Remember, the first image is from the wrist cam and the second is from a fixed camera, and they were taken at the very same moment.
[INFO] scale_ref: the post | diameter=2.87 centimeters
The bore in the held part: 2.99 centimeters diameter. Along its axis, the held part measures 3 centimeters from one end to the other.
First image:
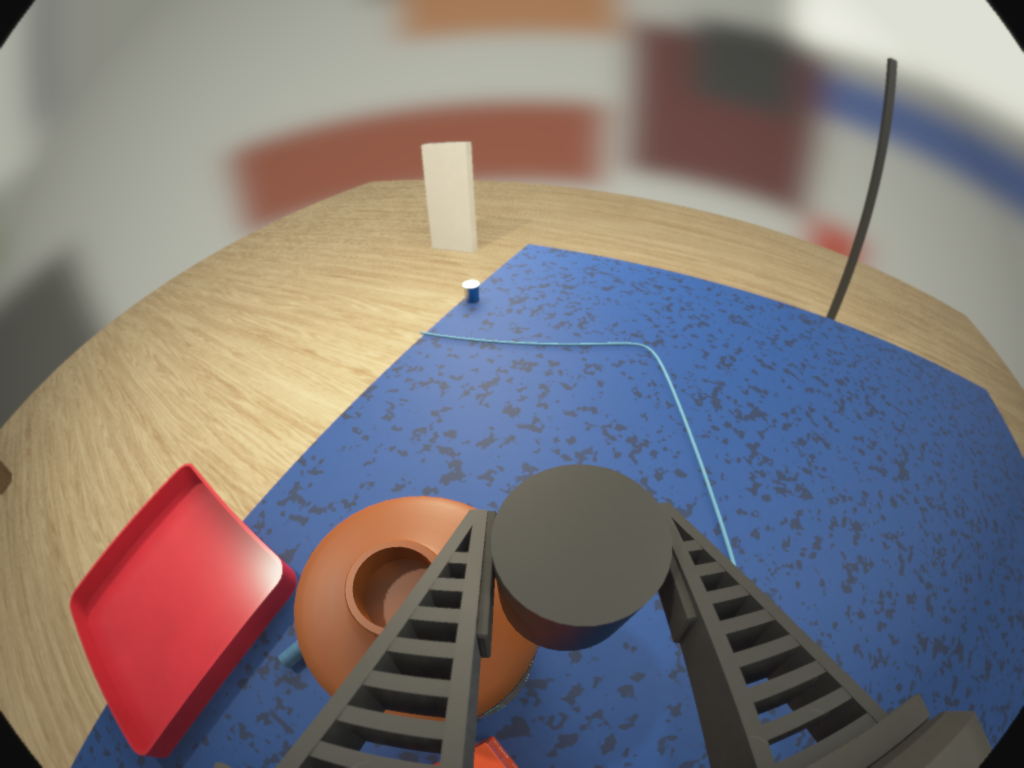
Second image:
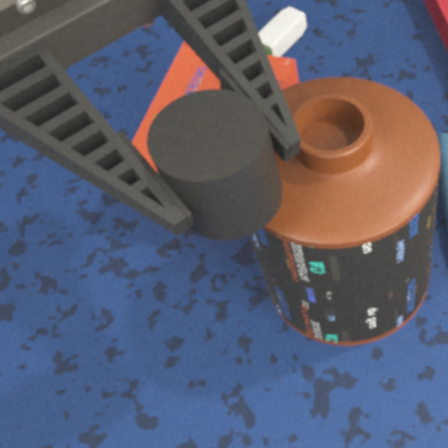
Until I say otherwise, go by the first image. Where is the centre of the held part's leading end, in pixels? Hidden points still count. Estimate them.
(567, 586)
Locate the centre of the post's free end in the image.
(394, 586)
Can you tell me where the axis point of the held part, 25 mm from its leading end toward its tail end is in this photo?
(580, 547)
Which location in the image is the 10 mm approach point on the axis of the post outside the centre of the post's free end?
(383, 573)
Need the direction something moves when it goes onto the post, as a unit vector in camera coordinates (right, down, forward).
[0.02, 0.76, 0.65]
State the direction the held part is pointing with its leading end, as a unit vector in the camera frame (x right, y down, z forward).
[0.02, 0.76, 0.65]
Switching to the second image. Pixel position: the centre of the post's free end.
(330, 123)
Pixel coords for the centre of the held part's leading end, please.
(230, 196)
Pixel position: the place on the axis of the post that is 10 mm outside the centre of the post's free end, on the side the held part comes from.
(327, 102)
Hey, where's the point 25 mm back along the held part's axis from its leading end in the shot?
(211, 144)
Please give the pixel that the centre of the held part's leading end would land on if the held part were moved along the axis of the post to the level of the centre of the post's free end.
(230, 196)
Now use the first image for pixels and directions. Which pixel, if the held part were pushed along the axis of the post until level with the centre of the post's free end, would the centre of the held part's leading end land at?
(567, 586)
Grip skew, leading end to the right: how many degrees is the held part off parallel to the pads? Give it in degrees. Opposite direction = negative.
0
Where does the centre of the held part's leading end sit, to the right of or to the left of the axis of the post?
Right
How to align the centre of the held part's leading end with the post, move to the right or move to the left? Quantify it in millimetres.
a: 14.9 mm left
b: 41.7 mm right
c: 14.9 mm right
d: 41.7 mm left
d
